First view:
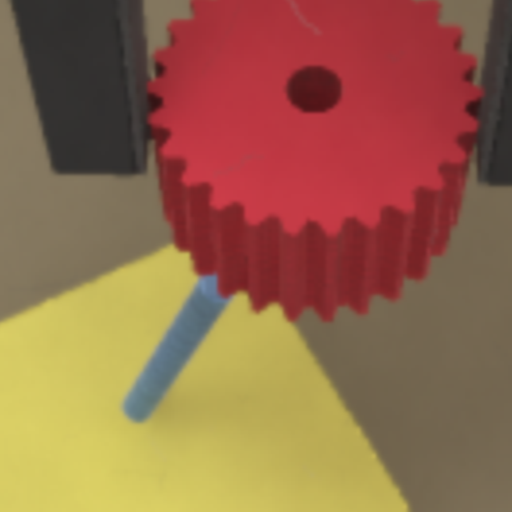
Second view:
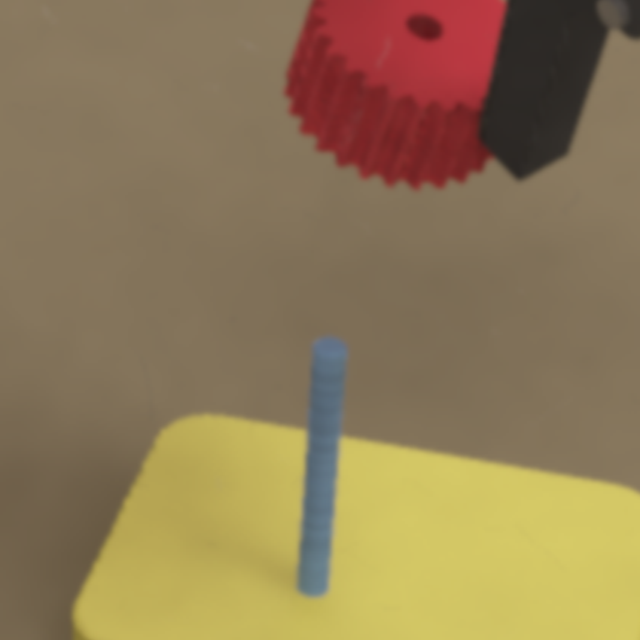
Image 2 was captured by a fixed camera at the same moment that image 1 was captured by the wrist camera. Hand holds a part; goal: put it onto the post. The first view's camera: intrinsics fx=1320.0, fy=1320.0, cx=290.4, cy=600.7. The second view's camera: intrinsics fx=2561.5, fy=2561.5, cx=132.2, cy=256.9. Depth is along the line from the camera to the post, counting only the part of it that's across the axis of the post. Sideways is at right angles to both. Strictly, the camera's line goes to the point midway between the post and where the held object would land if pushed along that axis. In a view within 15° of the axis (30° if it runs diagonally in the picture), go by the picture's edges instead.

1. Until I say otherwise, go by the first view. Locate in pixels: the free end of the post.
[218, 284]
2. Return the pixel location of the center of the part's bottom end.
[311, 189]
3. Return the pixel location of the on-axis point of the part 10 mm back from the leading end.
[312, 135]
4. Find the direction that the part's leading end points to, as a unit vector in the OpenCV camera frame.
[0.00, 0.30, 0.95]
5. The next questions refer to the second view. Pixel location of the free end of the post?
[330, 344]
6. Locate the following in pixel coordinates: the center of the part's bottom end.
[392, 108]
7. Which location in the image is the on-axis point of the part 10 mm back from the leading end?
[410, 62]
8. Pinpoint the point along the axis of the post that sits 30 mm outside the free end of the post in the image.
[342, 182]
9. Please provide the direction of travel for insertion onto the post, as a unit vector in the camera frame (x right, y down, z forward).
[-0.02, 0.87, 0.50]
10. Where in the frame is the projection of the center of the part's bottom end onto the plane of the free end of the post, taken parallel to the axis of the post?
[374, 331]
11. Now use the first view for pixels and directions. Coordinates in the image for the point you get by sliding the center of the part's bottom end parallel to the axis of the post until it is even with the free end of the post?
[208, 336]
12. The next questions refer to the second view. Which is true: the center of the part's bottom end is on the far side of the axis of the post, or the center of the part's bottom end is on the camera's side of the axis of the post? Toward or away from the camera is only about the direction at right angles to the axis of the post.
far side
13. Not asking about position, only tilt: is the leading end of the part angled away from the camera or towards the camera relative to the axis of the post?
away
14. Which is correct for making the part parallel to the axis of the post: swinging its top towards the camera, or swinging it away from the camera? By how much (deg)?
16° away
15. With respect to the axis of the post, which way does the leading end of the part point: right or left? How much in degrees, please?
12° left
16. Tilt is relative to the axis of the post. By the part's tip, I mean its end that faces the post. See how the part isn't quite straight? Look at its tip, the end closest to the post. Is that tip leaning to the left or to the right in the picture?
Left
